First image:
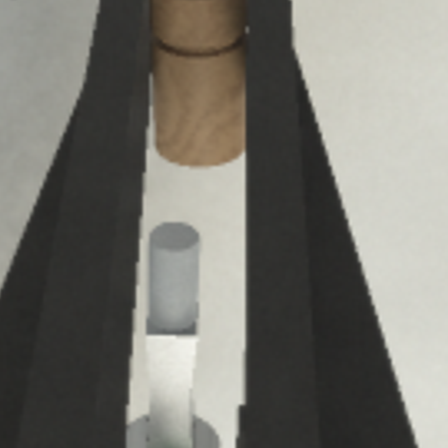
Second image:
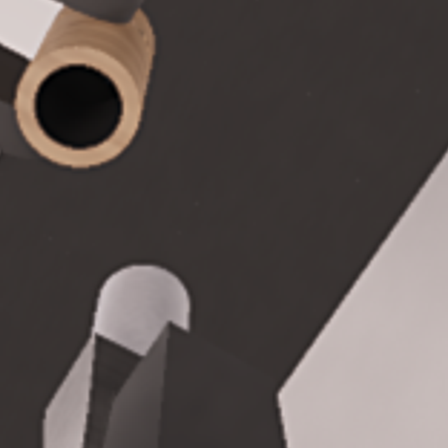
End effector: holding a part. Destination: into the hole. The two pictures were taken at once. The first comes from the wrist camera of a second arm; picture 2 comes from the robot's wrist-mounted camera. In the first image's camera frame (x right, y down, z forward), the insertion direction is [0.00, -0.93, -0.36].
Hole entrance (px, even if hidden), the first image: (200, 142)
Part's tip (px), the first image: (174, 235)
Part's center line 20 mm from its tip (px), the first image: (172, 345)
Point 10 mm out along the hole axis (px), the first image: (202, 209)
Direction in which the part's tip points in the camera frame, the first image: [0.05, -0.92, -0.38]
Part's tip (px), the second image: (144, 304)
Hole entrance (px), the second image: (78, 107)
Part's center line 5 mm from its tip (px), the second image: (140, 336)
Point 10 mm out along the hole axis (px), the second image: (65, 142)
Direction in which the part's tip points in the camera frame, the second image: [0.01, -0.31, 0.95]
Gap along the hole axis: 22.0 mm
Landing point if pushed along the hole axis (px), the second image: (159, 201)
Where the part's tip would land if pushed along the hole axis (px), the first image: (170, 98)
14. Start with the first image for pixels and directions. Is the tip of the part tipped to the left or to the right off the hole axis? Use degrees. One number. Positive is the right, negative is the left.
3
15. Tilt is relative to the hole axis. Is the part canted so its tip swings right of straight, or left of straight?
Right
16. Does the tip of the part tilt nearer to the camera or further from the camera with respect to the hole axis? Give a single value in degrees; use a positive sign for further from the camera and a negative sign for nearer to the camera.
-1
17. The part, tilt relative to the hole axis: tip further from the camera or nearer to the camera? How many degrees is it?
Nearer, 1°
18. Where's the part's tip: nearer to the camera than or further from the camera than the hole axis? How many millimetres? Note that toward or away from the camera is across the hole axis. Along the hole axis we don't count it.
Further, 11.3 mm
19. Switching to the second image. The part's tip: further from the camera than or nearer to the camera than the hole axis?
Further
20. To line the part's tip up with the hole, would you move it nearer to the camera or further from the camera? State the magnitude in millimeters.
Nearer, 7.3 mm
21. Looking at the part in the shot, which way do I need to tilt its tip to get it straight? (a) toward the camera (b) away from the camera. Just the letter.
b
